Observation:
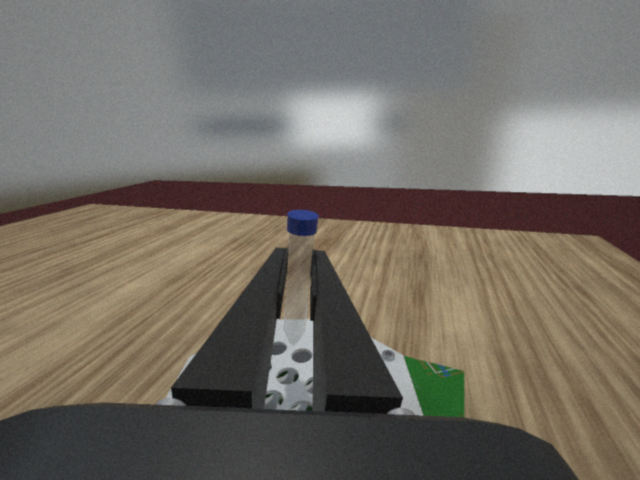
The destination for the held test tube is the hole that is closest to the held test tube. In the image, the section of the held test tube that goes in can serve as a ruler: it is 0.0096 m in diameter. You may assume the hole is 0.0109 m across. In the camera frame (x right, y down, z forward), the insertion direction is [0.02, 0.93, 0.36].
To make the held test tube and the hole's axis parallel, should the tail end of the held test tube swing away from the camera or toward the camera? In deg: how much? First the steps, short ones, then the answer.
If it were straight, the held test tube would be seen about 52° from end-on
It's seen about 48° from end-on
Its tail end leans 52 - 48 = 4° toward the camera, so its bottom points away from the camera
Final answer: 4 degrees away
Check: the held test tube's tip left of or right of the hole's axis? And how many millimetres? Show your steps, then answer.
Bottom at (293, 343), hole at (287, 375)
Gap along the axis ≈ 18.3 mm
Pushed straight in, it lands at (295, 375)
Its miss has a component of 7.8 px right
Scale that way ≈ 2.13 px/mm
Offset = 7.8 / 2.13 = 3.7 mm
Final answer: 3.7 mm right
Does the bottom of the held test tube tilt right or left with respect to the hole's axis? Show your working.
Bottom at (293, 343)
50 mm back along its center line: (300, 243)
If it were straight, that would be at (286, 240)
The difference has a component of 13.7 px right
At about 2.56 px/mm, that's 13.7 / 2.56 = 5.4 mm
Its tail end leans asin(5.4 / 50) = 6° that way, so its bottom points left
Final answer: left
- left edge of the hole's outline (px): (276, 377)
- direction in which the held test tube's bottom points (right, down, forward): [-0.09, 0.91, 0.40]
